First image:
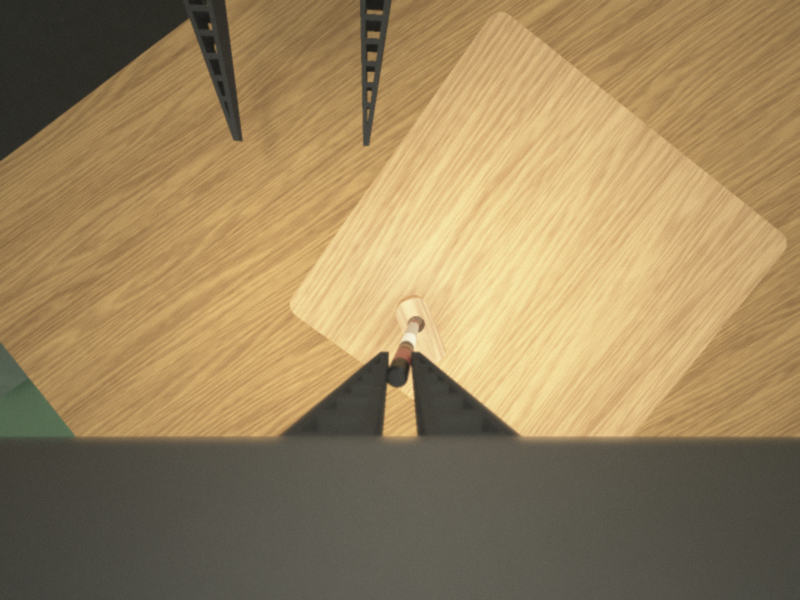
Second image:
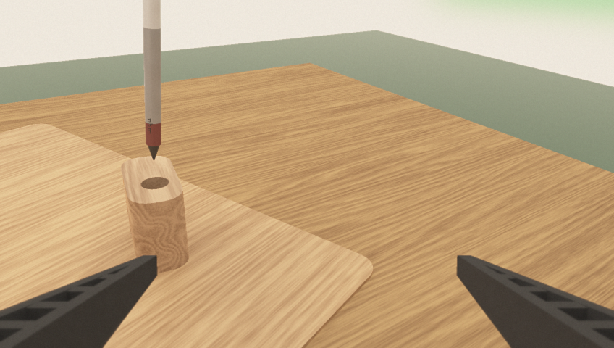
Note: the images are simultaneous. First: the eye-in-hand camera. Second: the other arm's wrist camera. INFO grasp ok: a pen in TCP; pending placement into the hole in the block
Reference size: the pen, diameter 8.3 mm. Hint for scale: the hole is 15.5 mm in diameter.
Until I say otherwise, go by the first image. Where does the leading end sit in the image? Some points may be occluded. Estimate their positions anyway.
(414, 322)

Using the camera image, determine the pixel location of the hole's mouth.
(416, 324)

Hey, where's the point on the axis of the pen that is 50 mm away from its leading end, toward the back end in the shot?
(411, 333)

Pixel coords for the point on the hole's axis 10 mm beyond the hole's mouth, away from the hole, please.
(416, 326)

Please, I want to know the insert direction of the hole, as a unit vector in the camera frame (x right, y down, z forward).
[0.00, -0.08, 1.00]

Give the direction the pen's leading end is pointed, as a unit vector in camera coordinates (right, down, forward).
[0.09, -0.07, 0.99]

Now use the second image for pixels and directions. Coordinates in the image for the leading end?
(153, 160)

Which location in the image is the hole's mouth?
(155, 183)

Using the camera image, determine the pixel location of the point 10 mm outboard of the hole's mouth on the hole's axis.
(153, 167)

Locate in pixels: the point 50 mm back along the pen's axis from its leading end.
(152, 70)

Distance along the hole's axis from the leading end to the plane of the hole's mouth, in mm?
16.3 mm

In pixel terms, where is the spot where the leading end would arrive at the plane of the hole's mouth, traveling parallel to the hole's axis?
(156, 186)

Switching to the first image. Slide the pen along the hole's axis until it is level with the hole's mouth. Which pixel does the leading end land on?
(413, 320)

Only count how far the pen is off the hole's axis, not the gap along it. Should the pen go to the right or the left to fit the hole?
It should go to the right.

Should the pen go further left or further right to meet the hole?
right

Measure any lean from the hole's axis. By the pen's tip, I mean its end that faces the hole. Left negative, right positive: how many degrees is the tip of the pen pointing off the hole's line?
5°

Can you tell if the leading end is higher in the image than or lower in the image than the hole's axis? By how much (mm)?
Higher, 3.9 mm

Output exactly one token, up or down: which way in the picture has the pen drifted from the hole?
up
